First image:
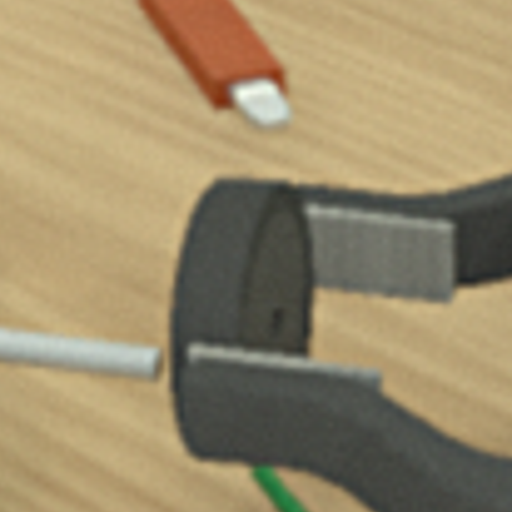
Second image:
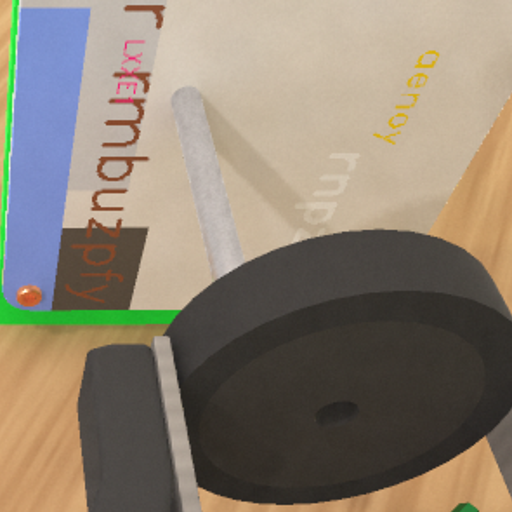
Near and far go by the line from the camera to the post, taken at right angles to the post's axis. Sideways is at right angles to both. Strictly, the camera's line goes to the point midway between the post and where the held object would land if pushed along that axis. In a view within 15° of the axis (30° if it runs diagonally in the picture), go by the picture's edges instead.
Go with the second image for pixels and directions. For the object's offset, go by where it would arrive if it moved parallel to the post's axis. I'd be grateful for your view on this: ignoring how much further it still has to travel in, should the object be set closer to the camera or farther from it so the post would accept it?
farther
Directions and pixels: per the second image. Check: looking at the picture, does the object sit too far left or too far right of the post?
Too far right
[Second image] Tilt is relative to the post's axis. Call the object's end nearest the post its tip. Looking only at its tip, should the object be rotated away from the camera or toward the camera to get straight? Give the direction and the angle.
Toward the camera, 2°
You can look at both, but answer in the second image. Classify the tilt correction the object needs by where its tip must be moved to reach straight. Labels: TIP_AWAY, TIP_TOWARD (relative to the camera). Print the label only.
TIP_TOWARD
